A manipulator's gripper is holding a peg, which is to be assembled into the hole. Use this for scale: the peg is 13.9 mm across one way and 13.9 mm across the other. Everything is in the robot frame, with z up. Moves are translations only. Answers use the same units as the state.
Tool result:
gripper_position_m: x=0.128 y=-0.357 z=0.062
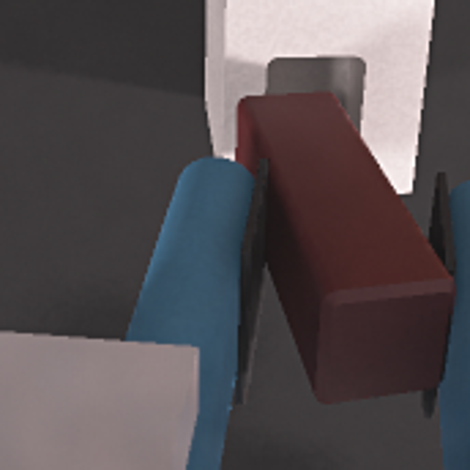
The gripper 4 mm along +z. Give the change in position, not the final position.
x=0.000 y=0.000 z=0.004
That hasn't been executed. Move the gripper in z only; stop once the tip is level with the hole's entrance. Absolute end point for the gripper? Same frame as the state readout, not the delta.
x=0.128 y=-0.357 z=0.057
